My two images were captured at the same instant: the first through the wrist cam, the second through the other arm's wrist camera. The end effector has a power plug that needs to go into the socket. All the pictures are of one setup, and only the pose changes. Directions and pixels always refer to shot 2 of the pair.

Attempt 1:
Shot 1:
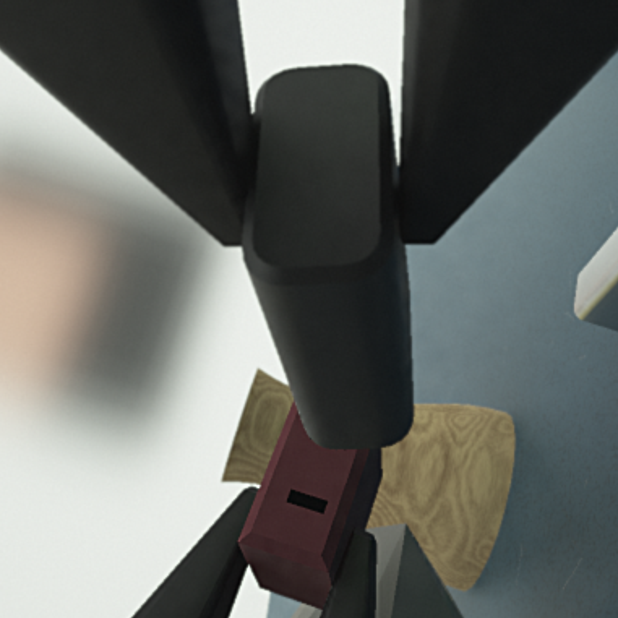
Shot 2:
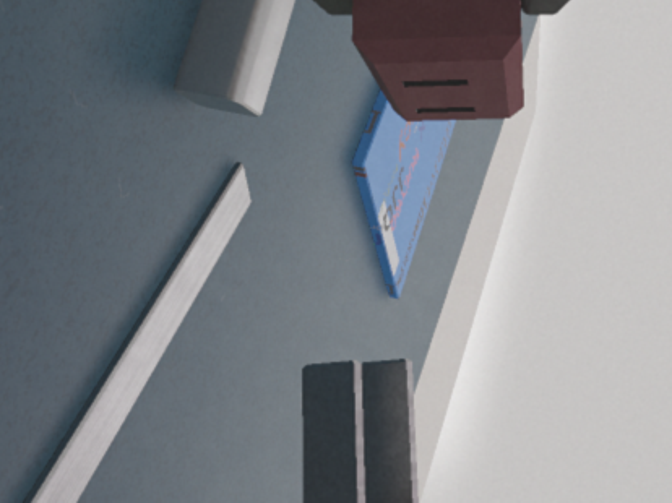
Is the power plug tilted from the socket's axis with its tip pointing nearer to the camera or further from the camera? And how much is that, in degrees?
2° further

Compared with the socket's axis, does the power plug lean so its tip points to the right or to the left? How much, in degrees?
3° left

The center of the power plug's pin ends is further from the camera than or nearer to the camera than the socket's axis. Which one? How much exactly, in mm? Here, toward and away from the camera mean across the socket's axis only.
5 mm further

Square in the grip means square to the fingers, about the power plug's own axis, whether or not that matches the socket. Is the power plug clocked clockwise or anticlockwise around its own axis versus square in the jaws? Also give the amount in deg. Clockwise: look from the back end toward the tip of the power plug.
1° clockwise

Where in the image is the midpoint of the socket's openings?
(440, 97)

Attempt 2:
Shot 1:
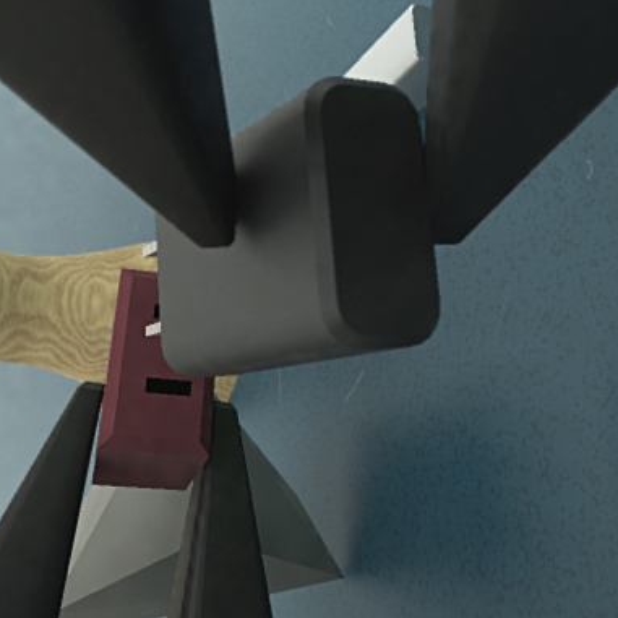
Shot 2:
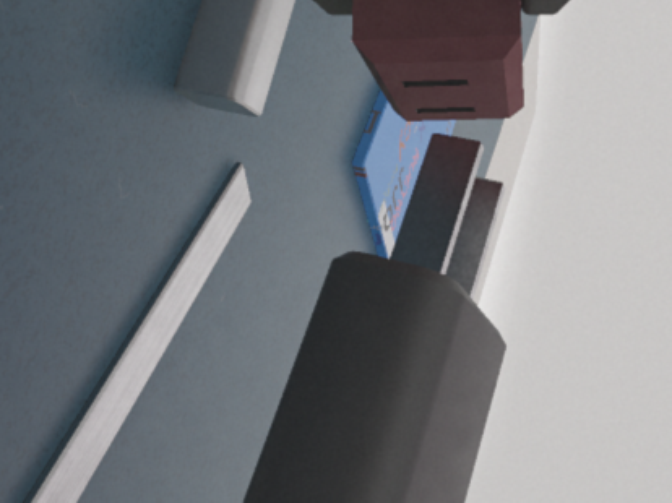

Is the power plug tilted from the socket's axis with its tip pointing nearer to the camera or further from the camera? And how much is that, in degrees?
9° further

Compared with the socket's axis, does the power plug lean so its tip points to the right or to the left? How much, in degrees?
18° right

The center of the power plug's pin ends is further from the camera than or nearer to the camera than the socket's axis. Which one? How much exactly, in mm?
7 mm further

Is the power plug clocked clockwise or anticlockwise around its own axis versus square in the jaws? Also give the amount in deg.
5° anticlockwise

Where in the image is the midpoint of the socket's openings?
(440, 97)

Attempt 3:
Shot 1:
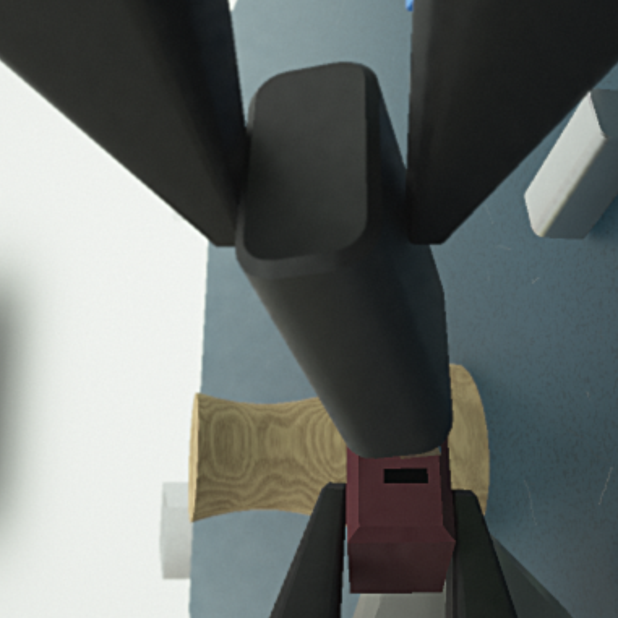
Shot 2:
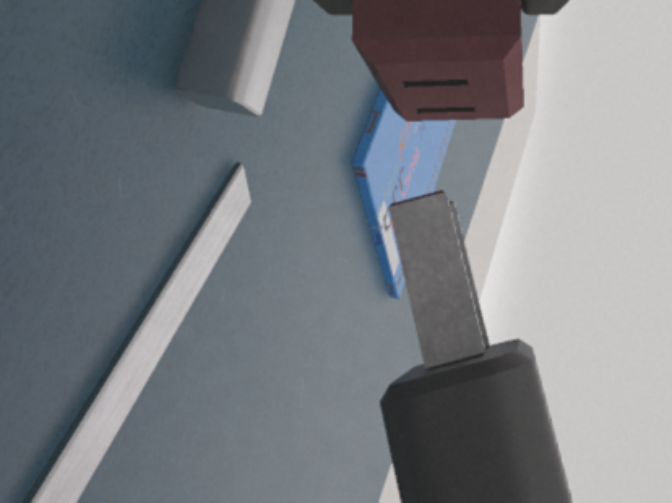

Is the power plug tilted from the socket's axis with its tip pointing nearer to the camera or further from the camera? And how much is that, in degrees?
2° nearer

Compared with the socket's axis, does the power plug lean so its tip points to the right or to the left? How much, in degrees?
14° left

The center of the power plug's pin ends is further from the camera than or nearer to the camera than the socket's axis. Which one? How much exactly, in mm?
1 mm nearer

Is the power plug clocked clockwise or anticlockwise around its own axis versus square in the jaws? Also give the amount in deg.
0°

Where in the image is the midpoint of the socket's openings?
(440, 97)
